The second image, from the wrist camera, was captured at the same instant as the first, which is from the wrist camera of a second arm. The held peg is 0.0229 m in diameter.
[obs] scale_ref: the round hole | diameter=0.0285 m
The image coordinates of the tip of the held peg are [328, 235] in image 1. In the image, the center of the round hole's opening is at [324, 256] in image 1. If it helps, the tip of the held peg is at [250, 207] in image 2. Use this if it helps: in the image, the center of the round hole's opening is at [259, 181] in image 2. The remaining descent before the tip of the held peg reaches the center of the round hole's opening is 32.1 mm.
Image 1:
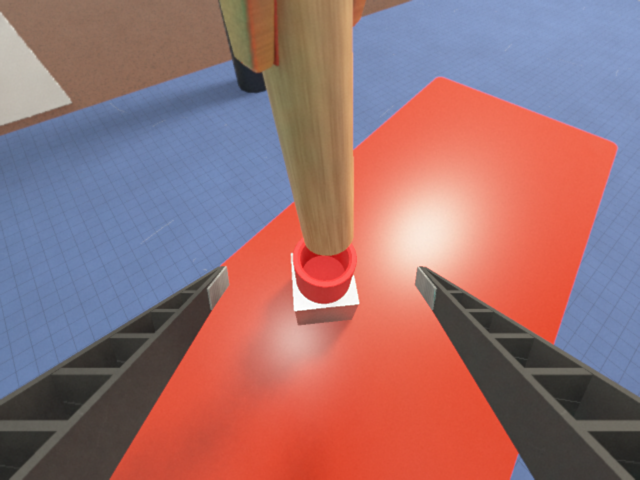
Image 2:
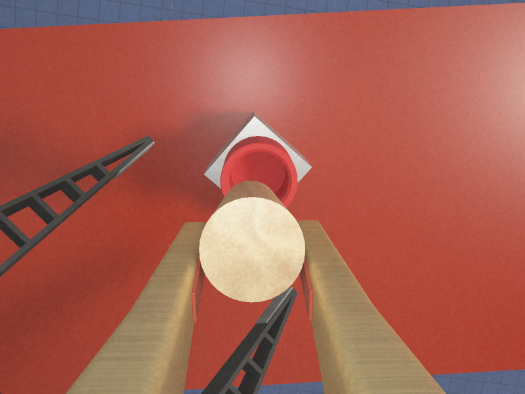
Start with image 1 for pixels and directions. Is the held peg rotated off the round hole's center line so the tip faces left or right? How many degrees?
right, 7°

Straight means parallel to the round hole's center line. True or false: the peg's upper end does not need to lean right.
false

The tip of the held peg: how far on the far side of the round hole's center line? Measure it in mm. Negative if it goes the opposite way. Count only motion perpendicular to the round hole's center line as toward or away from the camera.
-6.2

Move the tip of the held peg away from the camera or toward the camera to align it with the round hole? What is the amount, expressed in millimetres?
away, 6.2 mm

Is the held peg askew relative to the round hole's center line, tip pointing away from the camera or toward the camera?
toward

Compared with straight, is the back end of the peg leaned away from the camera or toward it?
Away from the camera
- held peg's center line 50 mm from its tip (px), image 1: [315, 131]
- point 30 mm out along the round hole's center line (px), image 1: [326, 226]
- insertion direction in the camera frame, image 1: [-0.02, 0.52, 0.85]
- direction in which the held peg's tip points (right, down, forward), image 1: [0.10, 0.61, 0.79]
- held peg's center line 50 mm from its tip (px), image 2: [251, 222]
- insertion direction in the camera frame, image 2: [-0.03, -0.23, 0.97]
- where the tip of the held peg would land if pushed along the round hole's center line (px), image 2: [250, 191]
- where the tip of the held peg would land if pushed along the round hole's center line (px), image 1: [325, 266]
